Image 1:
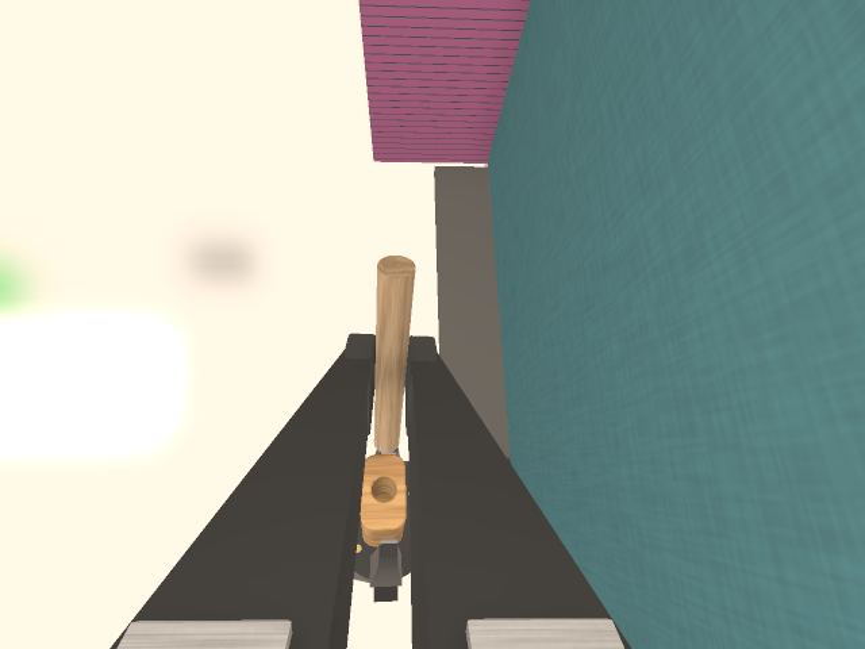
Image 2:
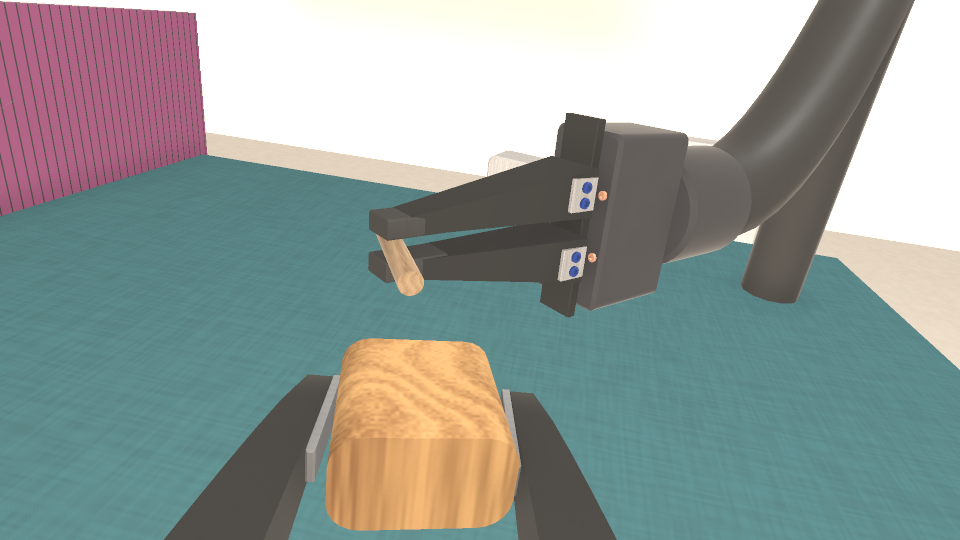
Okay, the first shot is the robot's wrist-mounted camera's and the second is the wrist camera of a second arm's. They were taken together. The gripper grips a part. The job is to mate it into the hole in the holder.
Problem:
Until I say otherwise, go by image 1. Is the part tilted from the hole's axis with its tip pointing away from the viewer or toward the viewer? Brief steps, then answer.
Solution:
Tip at (386, 441)
50 mm back along its center line: (391, 355)
If it were straight, that would be at (389, 374)
The difference has a component of 19.9 px away from the viewer
At about 2.8 px/mm, that's 19.9 / 2.8 = 7.1 mm
Its rear end leans asin(7.1 / 50) = 8° that way, so its tip points toward the viewer
Answer: toward

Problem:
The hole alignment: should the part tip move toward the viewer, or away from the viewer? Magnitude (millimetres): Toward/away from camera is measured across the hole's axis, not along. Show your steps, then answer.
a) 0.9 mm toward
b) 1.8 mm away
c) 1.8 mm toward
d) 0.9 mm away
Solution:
Image 1: tip at (386, 441), hole at (384, 488)
Image 2: tip at (410, 283), hole at (413, 377)
Let g be the gap along the axis, d the offset away from image 1's camera, and s the offset to the right in image 1
s ≈ 0.2 mm
In image 1 it looks 17.1 mm out along the axis: 0.3 g + 0.95 d = 17.1
In image 2 it looks 33.5 mm out along the axis: 0.54 g + 0.09 d - 0.84 s = 33.5
Solving: g = 62.6 mm, d = -1.8 mm
Answer: b

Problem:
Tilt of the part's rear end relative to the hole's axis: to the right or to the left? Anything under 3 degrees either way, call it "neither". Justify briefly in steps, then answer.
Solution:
Tip at (386, 441)
50 mm back along its center line: (391, 355)
If it were straight, that would be at (389, 374)
The difference has a component of 1.1 px to the right
At about 3.32 px/mm, that's 1.1 / 3.32 = 0.3 mm
Its rear end leans asin(0.3 / 50) = 0° that way
Answer: neither
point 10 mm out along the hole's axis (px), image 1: (384, 482)
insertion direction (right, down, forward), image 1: [-0.08, 0.60, 0.79]
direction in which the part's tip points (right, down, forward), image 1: [-0.09, 0.71, 0.70]
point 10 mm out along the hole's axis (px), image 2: (411, 358)
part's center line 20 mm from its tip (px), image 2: (401, 264)
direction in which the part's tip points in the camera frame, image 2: [0.29, 0.36, -0.89]
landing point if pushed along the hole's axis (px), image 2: (419, 378)
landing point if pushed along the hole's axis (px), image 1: (384, 492)

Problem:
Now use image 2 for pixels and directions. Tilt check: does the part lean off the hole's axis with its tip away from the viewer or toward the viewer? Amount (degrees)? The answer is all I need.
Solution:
away, 1 degree

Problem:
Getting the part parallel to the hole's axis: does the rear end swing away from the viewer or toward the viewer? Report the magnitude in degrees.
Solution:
away, 1 degree
